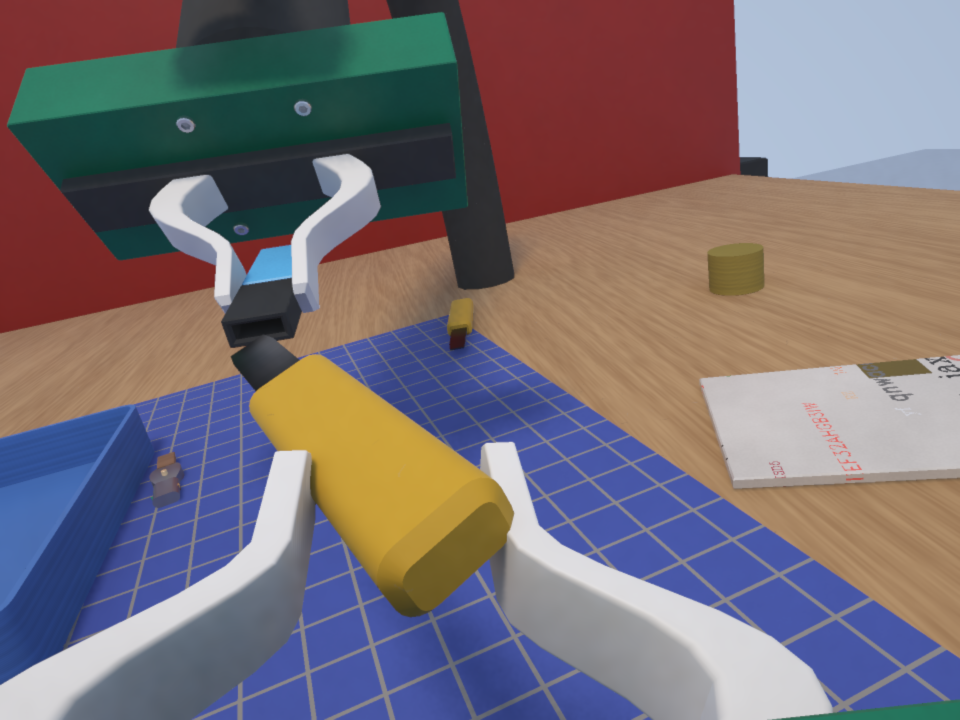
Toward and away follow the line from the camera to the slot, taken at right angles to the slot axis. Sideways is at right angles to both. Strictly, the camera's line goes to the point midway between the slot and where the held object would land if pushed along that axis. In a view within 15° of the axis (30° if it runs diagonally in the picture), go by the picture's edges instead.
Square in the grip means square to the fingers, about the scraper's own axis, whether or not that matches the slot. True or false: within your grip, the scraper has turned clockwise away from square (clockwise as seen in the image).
False
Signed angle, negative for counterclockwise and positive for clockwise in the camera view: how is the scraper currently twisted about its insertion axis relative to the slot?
-17°
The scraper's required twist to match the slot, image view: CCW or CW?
CW
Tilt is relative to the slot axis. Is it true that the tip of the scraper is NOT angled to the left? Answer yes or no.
no
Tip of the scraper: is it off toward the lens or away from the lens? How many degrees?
Away from the lens, 22°
